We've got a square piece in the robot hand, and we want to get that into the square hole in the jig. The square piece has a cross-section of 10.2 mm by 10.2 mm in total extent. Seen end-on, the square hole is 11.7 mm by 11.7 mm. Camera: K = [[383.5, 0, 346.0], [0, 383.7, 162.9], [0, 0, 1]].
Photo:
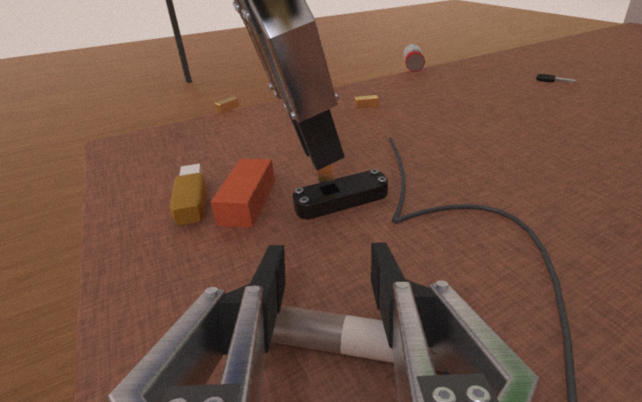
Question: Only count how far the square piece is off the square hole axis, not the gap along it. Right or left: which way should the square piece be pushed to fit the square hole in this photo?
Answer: It should be pushed to the right.
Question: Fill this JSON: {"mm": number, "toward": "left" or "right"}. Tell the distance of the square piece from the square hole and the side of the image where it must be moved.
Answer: {"mm": 1.6, "toward": "right"}
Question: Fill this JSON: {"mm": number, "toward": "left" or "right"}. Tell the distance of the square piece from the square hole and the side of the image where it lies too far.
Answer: {"mm": 1.6, "toward": "left"}
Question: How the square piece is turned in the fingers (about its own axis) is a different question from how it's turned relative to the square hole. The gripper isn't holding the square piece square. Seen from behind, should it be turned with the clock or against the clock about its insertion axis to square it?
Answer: It should be turned against the clock.
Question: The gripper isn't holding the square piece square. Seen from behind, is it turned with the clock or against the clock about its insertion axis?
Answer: It's turned with the clock.
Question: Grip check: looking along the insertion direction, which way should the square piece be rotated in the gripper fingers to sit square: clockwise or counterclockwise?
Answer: Counterclockwise
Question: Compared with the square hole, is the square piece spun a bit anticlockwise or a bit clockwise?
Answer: clockwise
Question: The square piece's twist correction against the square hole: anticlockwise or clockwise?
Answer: The twist correction is anticlockwise.
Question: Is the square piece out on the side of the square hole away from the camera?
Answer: Yes
